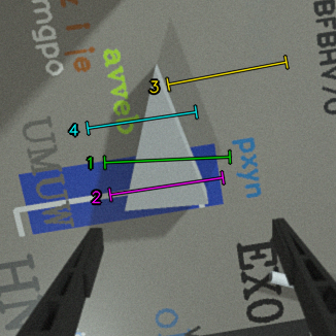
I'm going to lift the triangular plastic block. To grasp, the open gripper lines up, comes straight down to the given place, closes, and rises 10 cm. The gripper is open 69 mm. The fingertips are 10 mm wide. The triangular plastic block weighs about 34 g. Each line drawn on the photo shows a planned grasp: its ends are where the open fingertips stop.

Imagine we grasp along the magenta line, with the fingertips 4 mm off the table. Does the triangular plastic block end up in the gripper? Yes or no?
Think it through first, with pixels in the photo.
Open fingertips: [110, 194] and [222, 177]
Way in: clear.
The fingers overlap it by 15 mm from their tips.
Width at the pads: 46 mm
Once gripped, the pads press on it about 5° from head-on.
Weight: about 34 g
Center of mass: [163, 156], 22 mm horizontally from the middle of where it's gripped
The pads can hold that.
Answer: Yes
